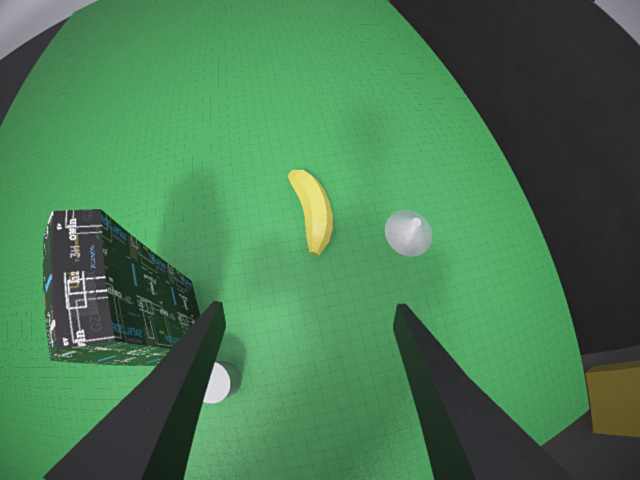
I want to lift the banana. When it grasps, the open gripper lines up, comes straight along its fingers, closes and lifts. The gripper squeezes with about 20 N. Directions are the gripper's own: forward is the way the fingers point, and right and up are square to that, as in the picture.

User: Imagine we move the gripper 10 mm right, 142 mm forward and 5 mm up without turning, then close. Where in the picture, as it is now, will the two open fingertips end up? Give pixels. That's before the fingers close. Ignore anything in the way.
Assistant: (273, 217) and (369, 218)

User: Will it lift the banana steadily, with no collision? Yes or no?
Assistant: Yes
